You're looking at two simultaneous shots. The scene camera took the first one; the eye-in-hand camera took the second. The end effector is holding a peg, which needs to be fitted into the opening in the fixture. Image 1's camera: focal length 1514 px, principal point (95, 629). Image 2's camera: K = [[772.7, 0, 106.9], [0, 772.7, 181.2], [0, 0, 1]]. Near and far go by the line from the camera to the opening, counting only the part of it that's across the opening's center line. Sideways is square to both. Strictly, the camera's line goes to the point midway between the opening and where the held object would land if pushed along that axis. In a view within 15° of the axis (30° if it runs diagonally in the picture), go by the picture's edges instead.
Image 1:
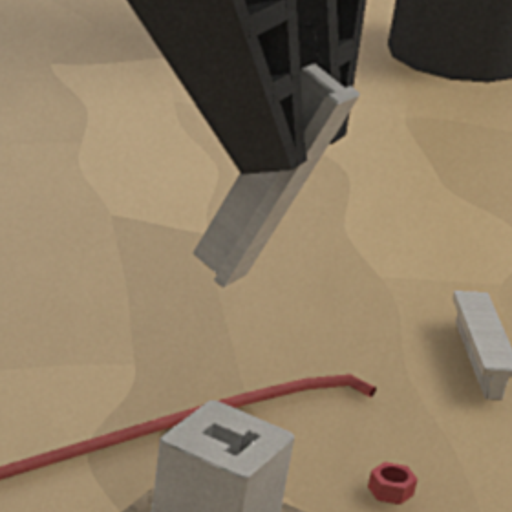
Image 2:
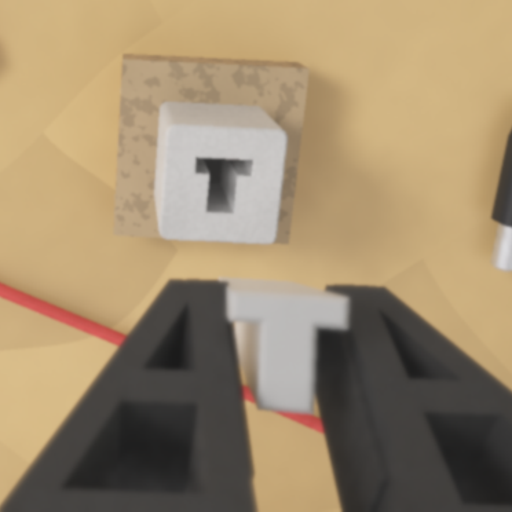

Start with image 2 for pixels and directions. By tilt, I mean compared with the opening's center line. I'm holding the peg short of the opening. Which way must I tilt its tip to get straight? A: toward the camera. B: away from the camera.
A
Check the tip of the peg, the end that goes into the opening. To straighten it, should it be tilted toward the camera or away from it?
Toward the camera
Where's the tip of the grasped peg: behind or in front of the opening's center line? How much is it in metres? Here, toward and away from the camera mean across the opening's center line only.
behind, 0.0073 m
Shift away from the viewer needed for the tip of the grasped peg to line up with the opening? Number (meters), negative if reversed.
-0.0073
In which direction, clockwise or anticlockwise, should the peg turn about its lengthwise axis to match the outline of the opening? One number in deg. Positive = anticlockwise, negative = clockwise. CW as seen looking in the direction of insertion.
-0.9
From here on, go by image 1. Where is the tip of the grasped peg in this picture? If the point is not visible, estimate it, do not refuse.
(215, 267)
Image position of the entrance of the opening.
(227, 436)
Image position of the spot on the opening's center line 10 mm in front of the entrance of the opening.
(234, 394)
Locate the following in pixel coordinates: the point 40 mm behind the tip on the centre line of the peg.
(324, 89)
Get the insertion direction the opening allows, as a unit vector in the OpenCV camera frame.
[-0.07, 0.76, 0.65]
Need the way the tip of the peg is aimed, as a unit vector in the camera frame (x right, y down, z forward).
[-0.42, 0.61, 0.67]
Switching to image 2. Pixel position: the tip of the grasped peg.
(252, 314)
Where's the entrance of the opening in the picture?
(222, 186)
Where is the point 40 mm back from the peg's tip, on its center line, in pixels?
(285, 351)
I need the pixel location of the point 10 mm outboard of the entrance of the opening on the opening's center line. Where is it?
(230, 203)
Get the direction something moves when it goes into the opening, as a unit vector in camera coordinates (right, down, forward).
[0.02, -0.27, 0.96]
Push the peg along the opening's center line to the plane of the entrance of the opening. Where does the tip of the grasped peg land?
(220, 228)
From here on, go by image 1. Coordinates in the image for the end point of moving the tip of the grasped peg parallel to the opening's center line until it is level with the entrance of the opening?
(194, 423)
